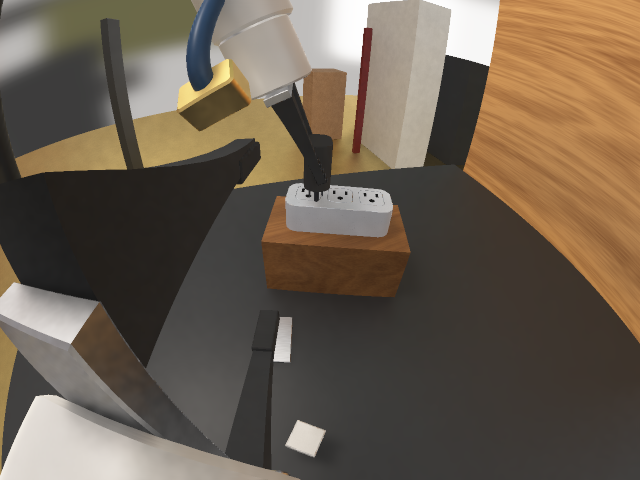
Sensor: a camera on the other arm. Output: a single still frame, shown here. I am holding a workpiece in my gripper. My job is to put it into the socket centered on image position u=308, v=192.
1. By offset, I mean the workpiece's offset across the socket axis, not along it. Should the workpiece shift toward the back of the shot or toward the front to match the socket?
Toward the back

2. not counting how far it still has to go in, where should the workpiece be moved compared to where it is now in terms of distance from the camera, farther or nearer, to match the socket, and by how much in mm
farther, 14 mm

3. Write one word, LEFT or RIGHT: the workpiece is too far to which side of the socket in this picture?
RIGHT
